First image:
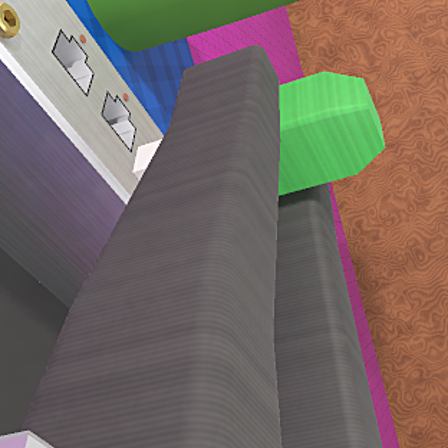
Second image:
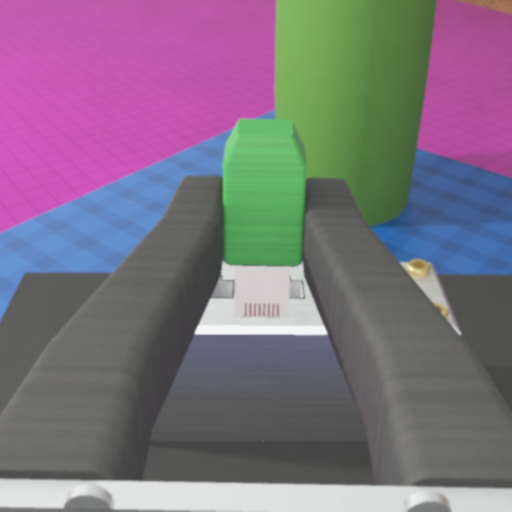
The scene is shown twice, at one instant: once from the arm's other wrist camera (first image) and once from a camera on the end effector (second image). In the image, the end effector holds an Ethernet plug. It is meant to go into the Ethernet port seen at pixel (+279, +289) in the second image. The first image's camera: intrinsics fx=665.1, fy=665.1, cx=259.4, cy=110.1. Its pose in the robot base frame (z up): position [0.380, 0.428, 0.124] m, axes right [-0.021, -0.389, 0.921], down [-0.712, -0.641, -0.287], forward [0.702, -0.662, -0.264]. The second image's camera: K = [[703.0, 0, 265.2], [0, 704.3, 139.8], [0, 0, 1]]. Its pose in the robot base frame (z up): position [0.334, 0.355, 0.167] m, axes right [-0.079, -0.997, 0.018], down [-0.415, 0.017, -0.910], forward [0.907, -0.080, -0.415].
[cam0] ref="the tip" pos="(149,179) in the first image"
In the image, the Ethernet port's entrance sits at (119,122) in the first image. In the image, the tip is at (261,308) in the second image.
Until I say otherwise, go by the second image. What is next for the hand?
Move the Ethernet plug 4 mm right and 27 mm away from the camera. Then slide it straight in.
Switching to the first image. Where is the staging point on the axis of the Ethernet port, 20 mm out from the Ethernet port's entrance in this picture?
(197,96)
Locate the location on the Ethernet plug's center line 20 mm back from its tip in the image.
(246,151)
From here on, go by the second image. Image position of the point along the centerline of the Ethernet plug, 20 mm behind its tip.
(263,231)
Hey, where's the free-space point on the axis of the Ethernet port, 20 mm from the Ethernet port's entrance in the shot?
(281,224)
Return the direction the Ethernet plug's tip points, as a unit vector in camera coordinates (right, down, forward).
[-0.02, 0.91, 0.41]
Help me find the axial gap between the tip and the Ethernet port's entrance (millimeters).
15
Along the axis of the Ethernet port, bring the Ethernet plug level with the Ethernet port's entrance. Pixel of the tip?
(260,361)
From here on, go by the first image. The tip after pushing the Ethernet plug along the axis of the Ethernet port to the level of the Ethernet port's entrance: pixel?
(83,199)
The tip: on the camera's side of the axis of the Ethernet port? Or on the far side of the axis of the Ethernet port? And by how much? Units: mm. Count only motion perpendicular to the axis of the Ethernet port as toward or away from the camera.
24 mm to the camera's side
